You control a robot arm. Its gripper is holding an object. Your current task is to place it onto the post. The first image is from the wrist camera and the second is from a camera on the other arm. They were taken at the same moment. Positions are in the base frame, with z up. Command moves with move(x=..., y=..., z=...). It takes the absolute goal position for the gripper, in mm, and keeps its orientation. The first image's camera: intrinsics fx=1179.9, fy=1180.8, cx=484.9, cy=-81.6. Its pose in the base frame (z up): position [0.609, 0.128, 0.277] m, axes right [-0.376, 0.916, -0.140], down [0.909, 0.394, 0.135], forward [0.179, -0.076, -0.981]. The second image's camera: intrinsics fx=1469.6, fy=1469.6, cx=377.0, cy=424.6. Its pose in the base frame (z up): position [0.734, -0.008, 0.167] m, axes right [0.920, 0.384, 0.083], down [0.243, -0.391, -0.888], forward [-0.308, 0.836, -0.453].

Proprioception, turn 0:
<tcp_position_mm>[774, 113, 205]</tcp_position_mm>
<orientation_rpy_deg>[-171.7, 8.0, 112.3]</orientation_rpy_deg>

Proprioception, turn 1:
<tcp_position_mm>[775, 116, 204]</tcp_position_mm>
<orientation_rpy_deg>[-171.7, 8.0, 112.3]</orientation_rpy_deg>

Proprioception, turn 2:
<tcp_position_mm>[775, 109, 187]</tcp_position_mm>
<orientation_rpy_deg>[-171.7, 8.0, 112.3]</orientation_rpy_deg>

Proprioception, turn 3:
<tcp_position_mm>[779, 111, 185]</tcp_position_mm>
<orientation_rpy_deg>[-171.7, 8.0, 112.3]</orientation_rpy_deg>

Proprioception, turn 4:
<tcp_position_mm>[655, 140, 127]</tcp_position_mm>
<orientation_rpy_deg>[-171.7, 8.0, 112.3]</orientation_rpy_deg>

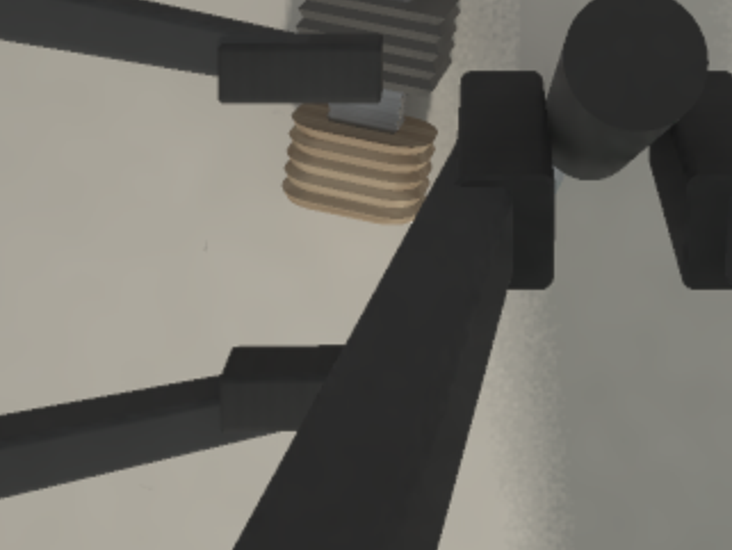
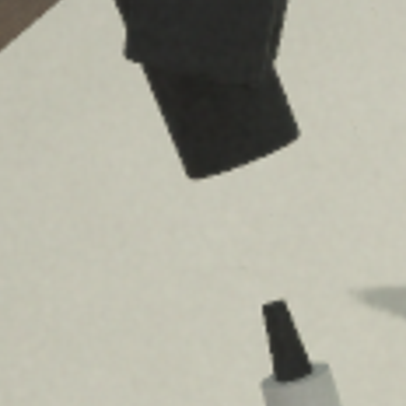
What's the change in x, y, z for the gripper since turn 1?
[-120, 24, -77]
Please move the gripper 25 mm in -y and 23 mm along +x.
move(x=678, y=115, z=127)
